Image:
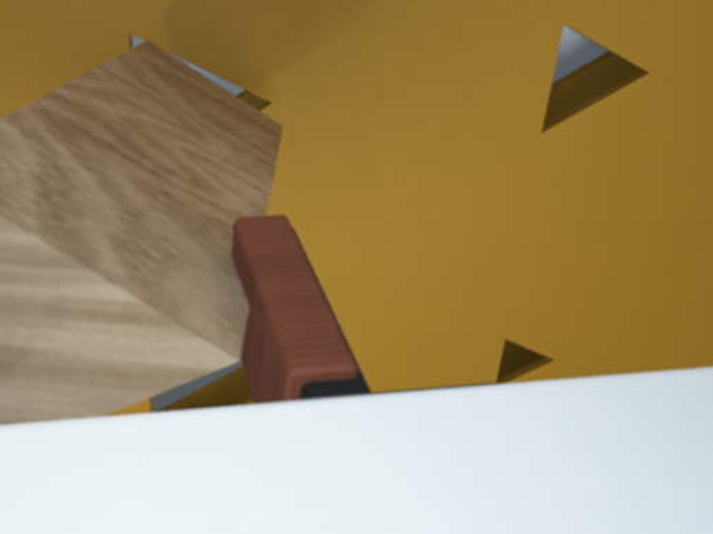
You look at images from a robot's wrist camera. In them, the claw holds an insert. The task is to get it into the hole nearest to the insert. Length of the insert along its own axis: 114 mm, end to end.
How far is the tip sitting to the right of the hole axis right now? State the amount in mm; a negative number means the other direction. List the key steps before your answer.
Tip at [192, 122], hole at [181, 110]
Gap along the axis ≈ 7.7 mm
Pushed straight in, it lands at [190, 111]
Its miss has a component of 8.8 px to the right
Scale that way ≈ 4.05 px/mm
Offset = 8.8 / 4.05 = 2.2 mm
Final answer: +2.2
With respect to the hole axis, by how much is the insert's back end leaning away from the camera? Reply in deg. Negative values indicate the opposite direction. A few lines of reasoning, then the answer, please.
Tip at [192, 122]
50 mm back along its center line: [152, 178]
If it were straight, that would be at [208, 218]
The difference has a component of 44.7 px nearer to the camera
At about 4.97 px/mm, that's 44.7 / 4.97 = 9.0 mm
Its back end leans asin(9.0 / 50) = 10° that way, so its tip points further from the camera
Final answer: -10
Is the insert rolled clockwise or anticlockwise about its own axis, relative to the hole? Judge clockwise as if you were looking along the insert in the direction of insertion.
Clockwise
